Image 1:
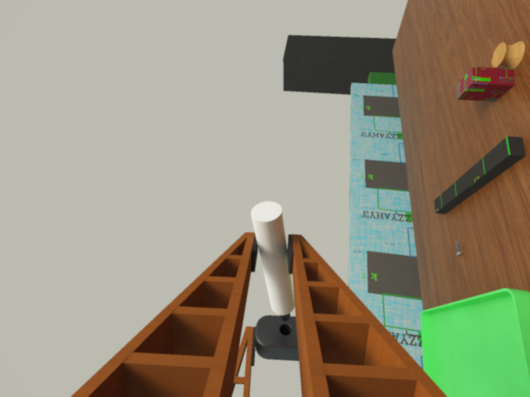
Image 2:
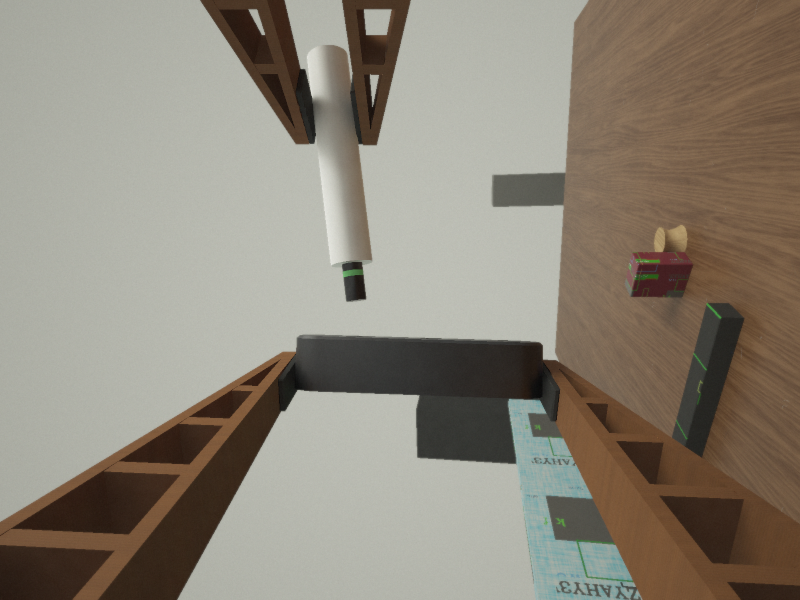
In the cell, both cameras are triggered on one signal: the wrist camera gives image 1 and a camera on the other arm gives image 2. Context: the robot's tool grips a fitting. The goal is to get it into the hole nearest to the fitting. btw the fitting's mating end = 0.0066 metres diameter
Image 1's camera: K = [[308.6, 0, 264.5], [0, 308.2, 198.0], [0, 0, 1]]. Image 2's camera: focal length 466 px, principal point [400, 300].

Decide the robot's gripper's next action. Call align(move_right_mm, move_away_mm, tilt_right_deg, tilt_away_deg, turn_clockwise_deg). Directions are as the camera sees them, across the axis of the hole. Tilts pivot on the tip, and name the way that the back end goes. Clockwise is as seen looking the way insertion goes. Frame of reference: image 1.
align(1.1, -1.8, 9, 1, 0)
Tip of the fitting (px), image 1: [285, 316]
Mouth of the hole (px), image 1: [285, 329]
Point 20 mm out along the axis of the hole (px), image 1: [287, 310]
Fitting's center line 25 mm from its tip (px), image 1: [280, 290]
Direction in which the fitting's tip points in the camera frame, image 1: [0.14, 0.79, 0.60]
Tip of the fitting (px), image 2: [356, 300]
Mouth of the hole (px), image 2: [357, 336]
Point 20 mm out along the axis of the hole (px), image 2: [359, 272]
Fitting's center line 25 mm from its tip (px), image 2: [347, 223]
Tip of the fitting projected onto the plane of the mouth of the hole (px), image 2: [355, 336]
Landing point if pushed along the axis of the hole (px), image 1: [284, 326]
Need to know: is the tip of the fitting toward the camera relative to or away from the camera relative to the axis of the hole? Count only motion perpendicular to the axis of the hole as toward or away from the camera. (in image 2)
Away
